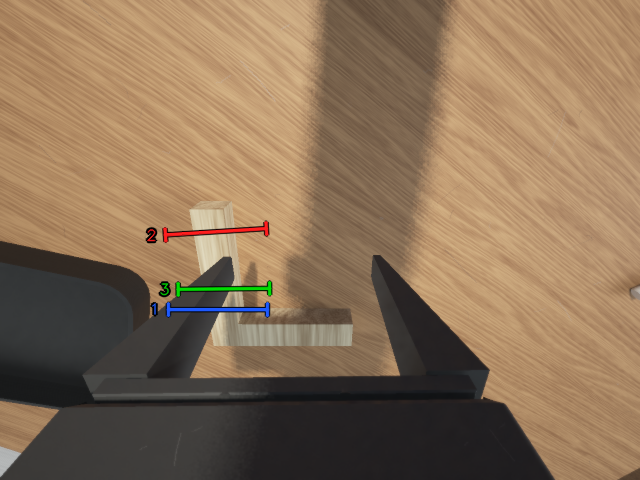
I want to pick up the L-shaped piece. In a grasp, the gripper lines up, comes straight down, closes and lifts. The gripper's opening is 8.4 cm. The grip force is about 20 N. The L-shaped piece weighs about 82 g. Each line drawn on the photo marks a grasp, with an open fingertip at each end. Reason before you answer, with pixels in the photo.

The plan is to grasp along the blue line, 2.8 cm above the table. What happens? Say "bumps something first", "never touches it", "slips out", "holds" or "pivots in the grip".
Open fingertips: (168, 309) and (267, 309)
Way in: clear.
Between the pads: nothing. They close 0.5 cm short of it.
Answer: never touches it
